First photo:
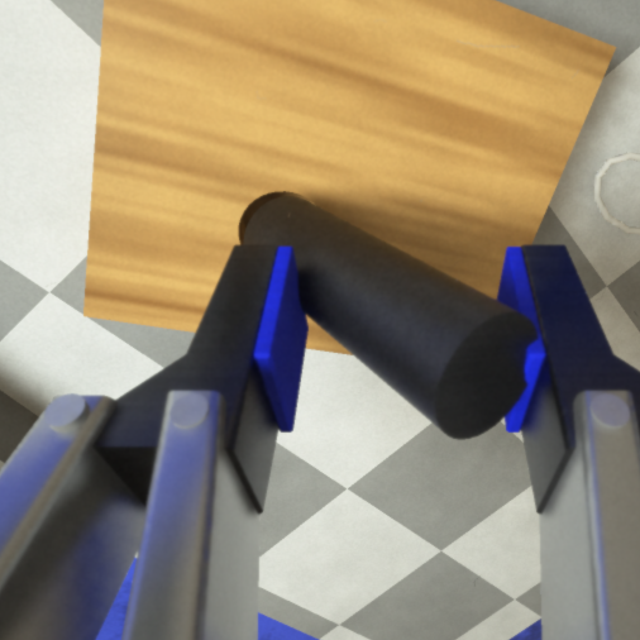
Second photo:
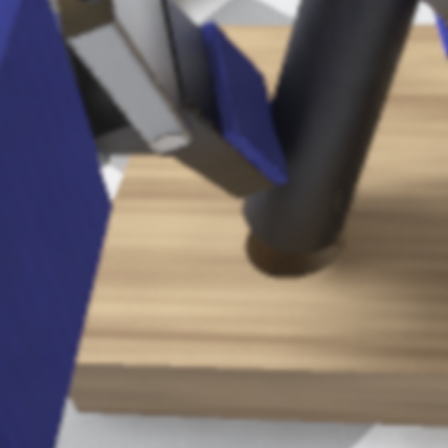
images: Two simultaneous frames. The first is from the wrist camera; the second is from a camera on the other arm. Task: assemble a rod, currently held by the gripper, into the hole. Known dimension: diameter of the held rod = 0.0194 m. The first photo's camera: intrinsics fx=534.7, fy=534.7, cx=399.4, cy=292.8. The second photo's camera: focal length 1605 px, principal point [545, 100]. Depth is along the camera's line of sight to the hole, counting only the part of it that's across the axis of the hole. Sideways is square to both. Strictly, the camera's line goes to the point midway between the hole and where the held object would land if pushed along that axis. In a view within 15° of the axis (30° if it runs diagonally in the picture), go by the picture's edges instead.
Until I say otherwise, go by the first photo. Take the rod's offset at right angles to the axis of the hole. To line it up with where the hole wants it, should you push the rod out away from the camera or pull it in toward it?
Push out
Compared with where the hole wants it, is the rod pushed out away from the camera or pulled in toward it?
Pulled in
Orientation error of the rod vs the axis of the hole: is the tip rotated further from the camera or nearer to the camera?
further
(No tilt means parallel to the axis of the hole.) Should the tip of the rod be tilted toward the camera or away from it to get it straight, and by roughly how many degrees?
Toward the camera, 3°
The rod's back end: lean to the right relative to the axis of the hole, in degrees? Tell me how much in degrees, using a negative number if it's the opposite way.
+25
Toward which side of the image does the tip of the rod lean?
Left
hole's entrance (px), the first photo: [283, 233]
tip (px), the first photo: [286, 239]
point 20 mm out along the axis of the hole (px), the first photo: [284, 270]
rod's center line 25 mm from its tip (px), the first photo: [344, 279]
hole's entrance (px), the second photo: [297, 237]
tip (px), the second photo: [293, 214]
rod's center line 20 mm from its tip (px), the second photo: [316, 138]
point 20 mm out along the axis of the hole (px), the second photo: [272, 166]
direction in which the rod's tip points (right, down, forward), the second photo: [-0.31, 0.73, 0.61]
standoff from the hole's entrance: 5.5 mm
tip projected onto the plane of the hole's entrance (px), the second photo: [299, 233]
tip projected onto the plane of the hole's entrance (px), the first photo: [285, 230]
